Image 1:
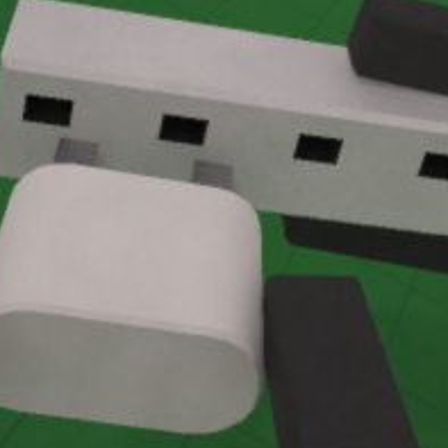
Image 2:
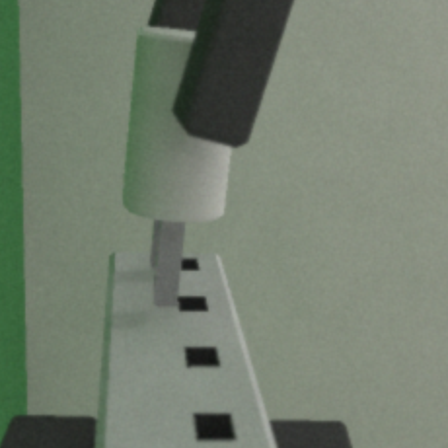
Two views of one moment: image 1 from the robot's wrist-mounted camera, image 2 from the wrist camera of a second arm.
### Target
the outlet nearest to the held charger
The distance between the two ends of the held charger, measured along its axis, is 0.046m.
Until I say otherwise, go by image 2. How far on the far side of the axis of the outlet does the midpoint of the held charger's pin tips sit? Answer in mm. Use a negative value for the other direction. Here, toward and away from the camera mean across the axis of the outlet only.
-6.1
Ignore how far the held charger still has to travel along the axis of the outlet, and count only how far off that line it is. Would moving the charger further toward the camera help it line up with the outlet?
No
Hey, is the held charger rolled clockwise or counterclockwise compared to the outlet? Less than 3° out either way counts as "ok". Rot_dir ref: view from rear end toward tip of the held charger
ok
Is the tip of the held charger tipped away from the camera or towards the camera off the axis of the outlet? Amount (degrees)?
2.6° towards
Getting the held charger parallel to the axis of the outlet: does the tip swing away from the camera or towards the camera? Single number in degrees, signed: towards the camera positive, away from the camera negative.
-2.6
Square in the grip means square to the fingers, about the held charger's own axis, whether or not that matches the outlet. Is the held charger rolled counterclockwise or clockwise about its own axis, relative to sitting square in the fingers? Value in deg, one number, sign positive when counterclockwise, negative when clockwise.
-6.5
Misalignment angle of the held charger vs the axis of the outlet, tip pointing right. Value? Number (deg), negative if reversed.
-2.9
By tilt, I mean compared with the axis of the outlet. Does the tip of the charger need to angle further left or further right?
Further right
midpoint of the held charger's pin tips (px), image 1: (145, 159)
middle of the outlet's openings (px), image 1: (116, 120)
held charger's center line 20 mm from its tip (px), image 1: (133, 237)
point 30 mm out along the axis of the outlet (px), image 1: (99, 248)
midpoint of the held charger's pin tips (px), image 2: (162, 282)
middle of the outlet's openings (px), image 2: (188, 282)
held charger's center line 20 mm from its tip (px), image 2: (172, 177)
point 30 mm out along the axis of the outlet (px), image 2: (197, 131)
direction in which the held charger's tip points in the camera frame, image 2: [-0.12, 0.98, 0.15]
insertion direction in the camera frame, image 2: [-0.08, 0.98, 0.20]
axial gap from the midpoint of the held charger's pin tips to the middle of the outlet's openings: 2.1 mm
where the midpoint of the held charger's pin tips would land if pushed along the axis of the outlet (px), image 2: (161, 293)
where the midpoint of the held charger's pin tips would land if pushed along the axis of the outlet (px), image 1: (146, 152)
